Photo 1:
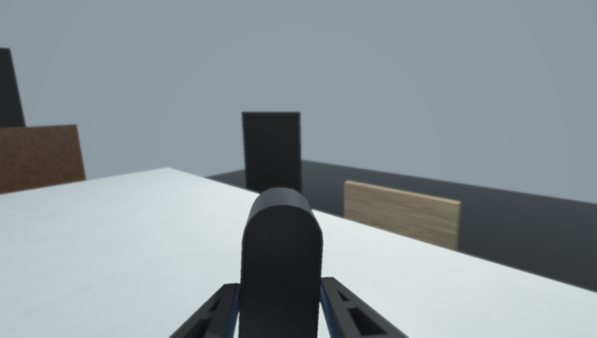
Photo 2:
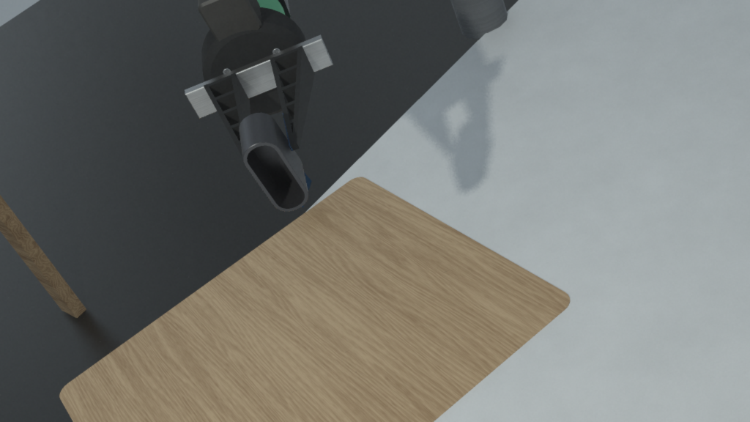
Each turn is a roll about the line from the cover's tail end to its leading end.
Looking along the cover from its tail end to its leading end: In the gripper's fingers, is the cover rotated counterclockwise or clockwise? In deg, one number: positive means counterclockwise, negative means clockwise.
-5
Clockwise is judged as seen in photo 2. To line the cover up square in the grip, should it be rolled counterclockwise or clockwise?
Clockwise
